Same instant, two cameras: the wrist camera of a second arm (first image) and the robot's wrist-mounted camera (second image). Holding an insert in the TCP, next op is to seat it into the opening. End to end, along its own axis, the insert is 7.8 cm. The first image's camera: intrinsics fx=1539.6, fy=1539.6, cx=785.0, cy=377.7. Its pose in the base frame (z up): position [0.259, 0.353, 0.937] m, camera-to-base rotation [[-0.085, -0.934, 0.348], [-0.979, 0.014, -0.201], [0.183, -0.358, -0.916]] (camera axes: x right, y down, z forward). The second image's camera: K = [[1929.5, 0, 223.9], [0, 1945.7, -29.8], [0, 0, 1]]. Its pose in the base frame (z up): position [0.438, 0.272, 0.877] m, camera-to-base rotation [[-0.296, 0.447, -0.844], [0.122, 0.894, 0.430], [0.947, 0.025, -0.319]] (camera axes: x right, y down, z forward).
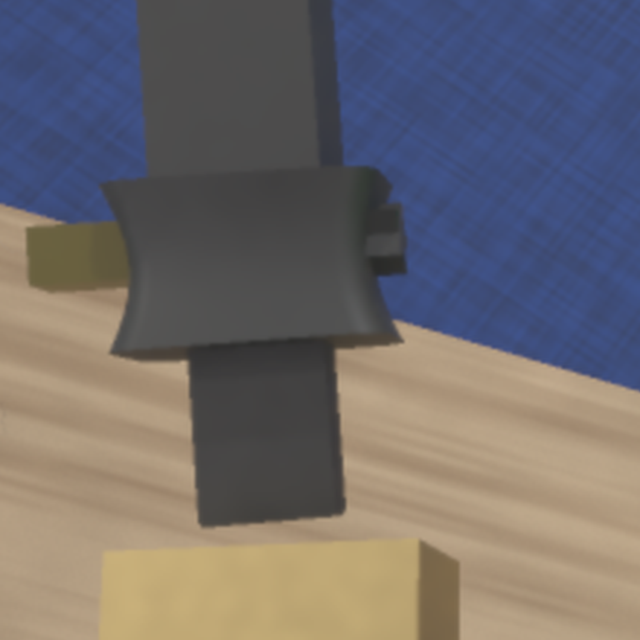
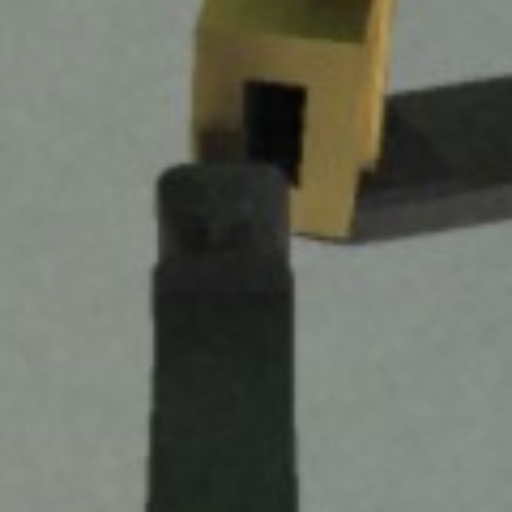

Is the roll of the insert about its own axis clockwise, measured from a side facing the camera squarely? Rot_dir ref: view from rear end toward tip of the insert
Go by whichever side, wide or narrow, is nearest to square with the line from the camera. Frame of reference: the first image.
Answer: yes
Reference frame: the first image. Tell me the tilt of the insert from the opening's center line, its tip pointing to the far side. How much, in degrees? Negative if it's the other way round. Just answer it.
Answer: 8
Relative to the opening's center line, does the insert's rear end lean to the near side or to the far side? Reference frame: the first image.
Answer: near side
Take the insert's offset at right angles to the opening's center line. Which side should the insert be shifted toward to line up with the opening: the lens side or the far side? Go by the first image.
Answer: the lens side
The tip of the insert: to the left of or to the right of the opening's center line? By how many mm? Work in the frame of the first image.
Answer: left, 2 mm
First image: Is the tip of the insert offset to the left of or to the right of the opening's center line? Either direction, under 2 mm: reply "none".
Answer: none
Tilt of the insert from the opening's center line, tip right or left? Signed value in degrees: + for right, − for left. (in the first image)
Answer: 5
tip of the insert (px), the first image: (274, 521)
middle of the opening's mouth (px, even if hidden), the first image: (294, 557)
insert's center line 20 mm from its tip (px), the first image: (256, 260)
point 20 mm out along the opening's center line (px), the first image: (301, 293)
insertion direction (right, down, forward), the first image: [0.05, 0.97, -0.22]
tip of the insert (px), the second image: (224, 171)
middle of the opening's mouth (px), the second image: (272, 134)
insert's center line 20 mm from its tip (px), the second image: (224, 307)
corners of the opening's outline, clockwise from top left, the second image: (244, 78), (307, 85), (299, 189), (238, 181)
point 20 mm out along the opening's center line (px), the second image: (240, 253)
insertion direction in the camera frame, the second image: [0.16, -0.43, 0.89]
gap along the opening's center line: 3 mm
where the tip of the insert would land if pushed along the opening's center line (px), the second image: (229, 153)
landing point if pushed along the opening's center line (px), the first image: (273, 564)
